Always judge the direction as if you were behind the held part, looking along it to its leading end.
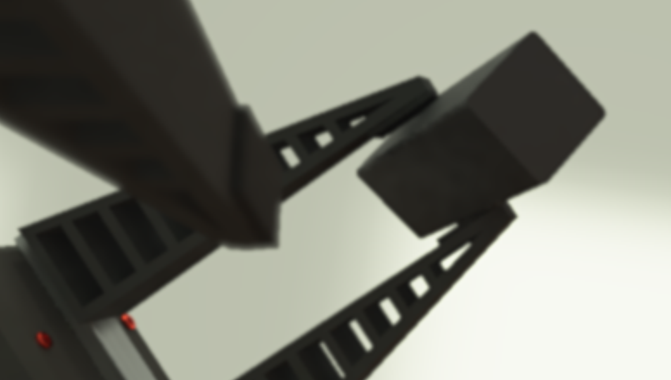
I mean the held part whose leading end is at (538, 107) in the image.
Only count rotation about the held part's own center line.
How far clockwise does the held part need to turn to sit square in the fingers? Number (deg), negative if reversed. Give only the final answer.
-17
